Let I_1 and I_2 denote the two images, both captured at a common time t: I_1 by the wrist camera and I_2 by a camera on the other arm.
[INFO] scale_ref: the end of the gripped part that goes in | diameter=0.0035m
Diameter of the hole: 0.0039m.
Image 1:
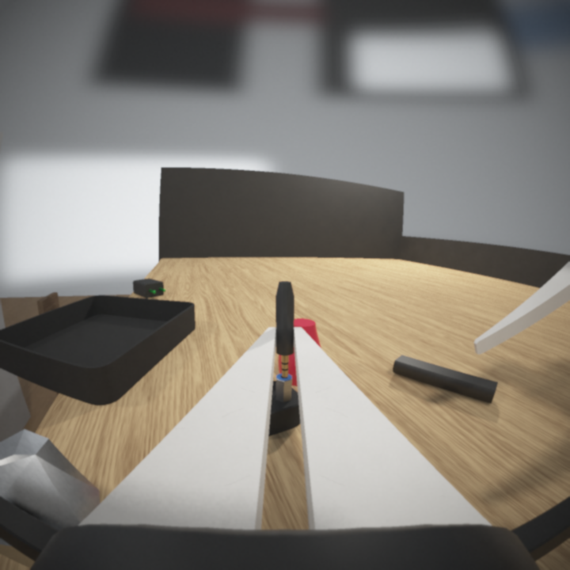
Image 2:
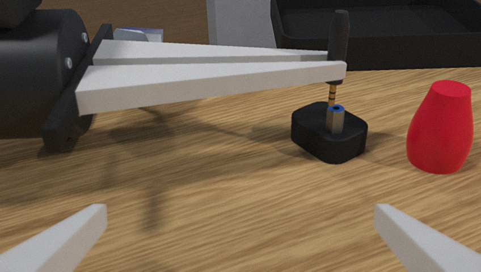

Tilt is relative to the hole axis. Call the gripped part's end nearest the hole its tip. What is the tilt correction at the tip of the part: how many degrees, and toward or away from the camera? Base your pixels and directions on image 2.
3° away from the camera
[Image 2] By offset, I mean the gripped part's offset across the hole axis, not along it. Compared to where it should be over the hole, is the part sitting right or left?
left
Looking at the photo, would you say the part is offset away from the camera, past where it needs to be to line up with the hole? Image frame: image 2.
No
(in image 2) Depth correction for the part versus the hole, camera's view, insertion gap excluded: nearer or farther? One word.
farther
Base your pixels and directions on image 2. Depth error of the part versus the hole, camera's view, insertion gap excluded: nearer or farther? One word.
nearer
